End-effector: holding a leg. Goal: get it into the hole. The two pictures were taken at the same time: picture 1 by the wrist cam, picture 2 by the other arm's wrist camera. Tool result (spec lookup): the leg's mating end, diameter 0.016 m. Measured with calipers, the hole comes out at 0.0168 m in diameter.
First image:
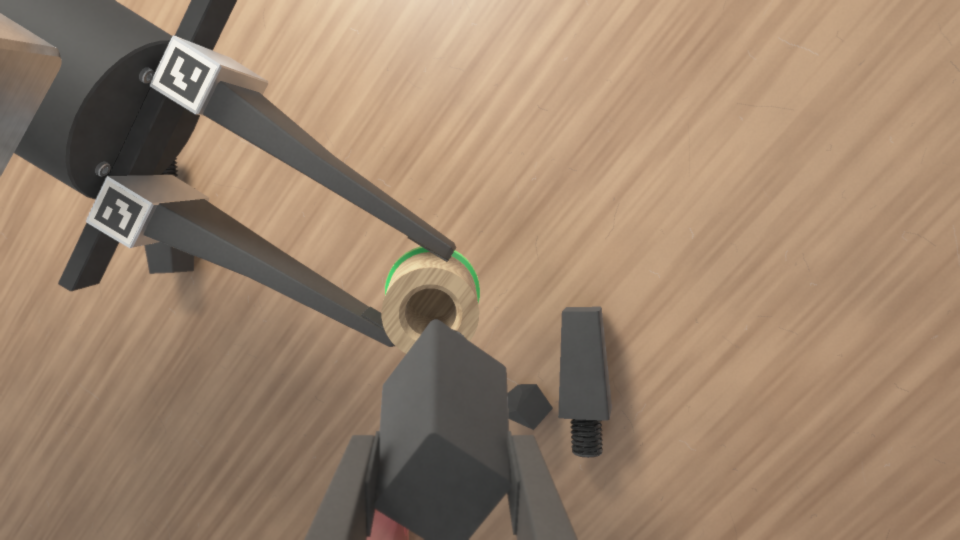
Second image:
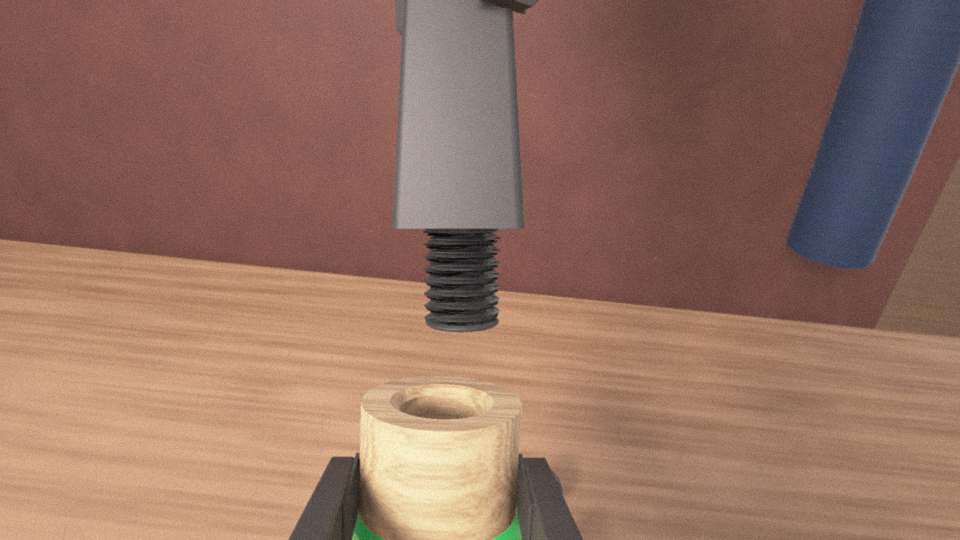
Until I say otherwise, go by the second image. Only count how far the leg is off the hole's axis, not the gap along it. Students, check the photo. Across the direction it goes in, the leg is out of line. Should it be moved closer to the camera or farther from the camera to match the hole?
Closer
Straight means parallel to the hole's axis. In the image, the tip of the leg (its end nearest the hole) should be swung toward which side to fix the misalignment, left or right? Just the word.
left
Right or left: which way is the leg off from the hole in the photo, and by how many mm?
Right, 3.4 mm
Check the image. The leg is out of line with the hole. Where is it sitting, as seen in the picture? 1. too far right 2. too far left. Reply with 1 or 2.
1
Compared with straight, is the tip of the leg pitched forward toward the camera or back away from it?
The tip is pitched back away from the camera.
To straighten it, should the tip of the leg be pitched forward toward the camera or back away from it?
The tip should be pitched forward toward the camera.
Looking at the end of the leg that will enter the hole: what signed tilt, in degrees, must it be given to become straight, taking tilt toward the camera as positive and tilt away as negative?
2°
